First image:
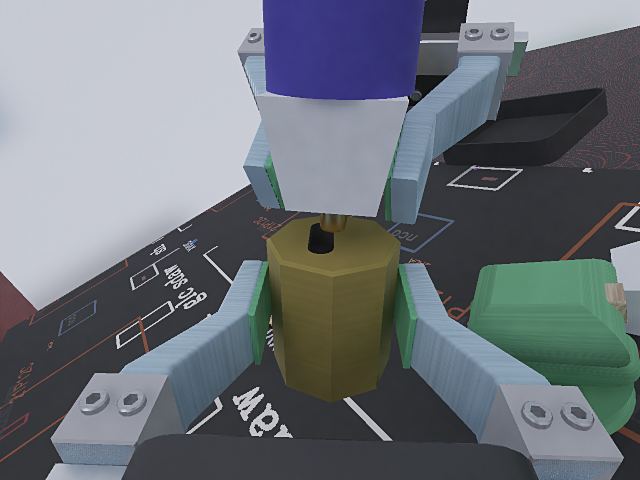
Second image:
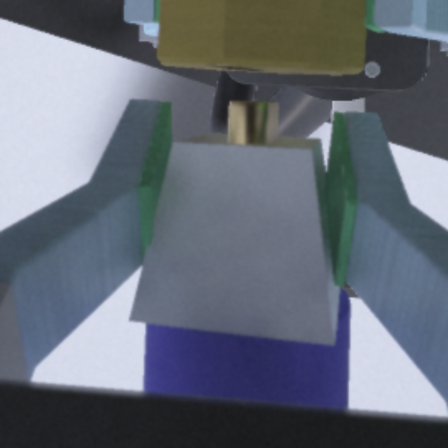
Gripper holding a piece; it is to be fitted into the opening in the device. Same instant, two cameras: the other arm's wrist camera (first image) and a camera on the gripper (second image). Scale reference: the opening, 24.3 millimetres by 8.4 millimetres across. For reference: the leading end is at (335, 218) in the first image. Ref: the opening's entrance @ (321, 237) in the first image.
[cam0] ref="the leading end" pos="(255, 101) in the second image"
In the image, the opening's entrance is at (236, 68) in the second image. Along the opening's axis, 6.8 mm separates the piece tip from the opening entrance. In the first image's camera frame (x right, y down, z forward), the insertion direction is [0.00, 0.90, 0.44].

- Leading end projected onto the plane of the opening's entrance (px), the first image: (335, 236)
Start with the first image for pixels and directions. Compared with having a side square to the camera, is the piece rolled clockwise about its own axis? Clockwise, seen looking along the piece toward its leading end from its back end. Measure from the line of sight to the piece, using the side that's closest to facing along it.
Yes
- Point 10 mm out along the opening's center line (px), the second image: (234, 115)
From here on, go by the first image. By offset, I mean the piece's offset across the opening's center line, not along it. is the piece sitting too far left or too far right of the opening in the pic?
too far right
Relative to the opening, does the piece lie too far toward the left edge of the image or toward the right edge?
It lies too far toward the right edge.
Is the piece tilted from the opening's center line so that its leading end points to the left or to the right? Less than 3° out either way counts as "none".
none
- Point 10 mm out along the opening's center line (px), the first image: (321, 209)
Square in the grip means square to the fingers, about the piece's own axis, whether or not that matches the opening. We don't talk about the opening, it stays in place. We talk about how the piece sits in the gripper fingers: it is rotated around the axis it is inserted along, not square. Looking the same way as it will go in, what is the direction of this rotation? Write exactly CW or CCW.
CCW
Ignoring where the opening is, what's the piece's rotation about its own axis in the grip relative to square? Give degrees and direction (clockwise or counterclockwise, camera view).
9.1° counterclockwise
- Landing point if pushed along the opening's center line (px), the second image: (257, 69)
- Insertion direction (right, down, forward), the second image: [0.05, -1.00, 0.04]
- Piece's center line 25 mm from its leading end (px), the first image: (338, 142)
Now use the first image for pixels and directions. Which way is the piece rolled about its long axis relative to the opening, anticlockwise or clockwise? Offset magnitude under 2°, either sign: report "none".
Clockwise
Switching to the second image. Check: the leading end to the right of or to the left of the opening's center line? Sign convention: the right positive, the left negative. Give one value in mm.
4.3
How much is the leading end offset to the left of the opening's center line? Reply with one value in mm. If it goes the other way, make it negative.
-4.3
